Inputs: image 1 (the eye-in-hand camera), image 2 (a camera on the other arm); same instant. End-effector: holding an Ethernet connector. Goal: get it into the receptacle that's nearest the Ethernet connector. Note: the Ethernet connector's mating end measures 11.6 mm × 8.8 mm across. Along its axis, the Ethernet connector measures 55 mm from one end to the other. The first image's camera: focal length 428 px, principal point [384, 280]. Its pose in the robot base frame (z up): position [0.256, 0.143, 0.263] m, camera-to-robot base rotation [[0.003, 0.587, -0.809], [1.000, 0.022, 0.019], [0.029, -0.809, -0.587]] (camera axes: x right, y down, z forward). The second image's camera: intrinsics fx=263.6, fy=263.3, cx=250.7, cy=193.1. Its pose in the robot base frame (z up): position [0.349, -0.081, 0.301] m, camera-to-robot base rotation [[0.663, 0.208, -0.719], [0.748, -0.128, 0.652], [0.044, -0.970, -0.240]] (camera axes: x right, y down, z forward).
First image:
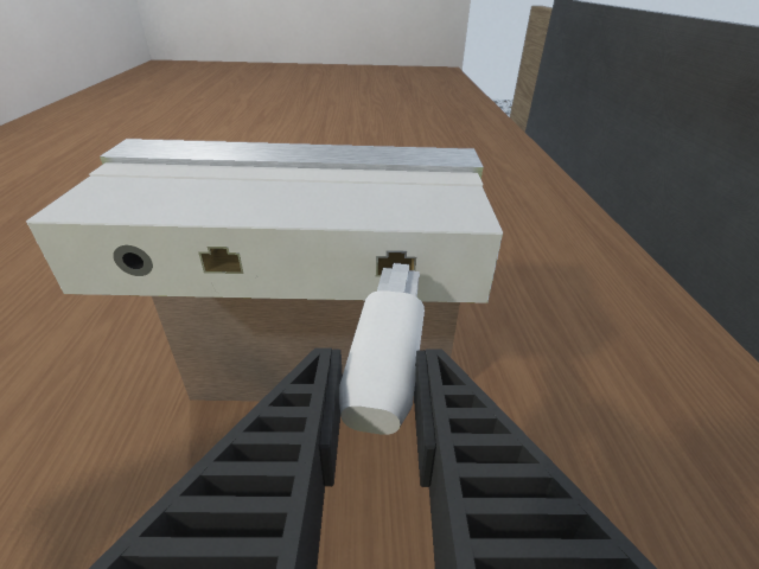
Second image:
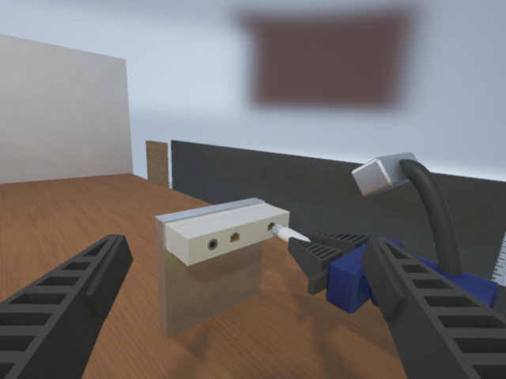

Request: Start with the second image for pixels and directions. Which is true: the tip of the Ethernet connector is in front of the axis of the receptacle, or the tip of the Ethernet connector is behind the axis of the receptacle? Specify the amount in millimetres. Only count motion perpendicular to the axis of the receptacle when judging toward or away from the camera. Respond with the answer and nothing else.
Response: Behind, 1.3 mm

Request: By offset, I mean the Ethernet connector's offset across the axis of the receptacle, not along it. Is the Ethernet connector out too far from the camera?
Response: Yes

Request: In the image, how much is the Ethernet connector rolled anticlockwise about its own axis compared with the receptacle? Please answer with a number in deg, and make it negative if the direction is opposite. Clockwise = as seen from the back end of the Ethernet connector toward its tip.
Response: 1

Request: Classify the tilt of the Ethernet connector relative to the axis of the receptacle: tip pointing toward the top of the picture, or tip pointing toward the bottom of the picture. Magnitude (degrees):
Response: Up, 5°

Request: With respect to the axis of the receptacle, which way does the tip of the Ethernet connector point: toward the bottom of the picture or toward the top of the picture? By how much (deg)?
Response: Up, 5°

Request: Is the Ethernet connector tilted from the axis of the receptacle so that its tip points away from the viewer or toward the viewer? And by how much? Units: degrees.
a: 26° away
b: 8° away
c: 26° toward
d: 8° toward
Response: b

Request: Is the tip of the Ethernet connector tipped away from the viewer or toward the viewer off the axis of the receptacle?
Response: Away
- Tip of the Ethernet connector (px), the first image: [400, 277]
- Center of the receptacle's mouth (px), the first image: [395, 267]
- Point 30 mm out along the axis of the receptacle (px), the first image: [398, 327]
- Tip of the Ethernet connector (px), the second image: [275, 228]
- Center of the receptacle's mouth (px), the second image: [271, 226]
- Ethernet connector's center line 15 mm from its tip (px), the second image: [283, 232]
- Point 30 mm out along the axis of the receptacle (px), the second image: [289, 234]
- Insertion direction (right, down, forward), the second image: [-0.66, -0.21, 0.72]
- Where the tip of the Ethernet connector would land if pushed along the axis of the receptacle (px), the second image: [272, 226]
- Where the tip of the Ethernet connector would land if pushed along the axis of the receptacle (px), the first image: [400, 266]
